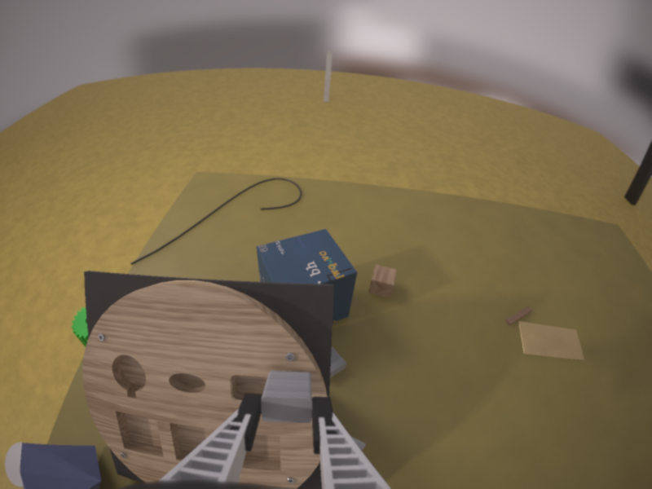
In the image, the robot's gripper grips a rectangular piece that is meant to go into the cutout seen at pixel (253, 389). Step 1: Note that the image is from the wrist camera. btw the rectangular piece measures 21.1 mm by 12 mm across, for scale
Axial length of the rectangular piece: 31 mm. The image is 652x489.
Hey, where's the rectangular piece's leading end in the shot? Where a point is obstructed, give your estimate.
[289, 382]
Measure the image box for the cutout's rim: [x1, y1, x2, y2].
[231, 375, 276, 403]
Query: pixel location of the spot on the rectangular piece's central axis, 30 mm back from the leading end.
[286, 409]
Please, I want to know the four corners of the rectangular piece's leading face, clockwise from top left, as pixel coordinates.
[268, 370], [311, 372], [310, 393], [269, 391]
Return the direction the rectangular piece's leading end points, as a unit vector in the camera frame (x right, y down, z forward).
[-0.06, 0.01, 1.00]
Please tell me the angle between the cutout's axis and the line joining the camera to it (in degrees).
27.9°
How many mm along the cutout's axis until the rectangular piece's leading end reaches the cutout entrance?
6.3 mm
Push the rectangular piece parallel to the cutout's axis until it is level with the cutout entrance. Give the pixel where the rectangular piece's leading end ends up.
[290, 377]
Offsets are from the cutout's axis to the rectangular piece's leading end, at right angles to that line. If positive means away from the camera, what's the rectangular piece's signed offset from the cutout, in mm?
-12.5 mm
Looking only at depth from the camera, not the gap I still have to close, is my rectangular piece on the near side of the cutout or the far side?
It's on the near side.
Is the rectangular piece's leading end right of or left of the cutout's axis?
right
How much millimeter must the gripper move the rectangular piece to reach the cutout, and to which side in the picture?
17.2 mm to the left
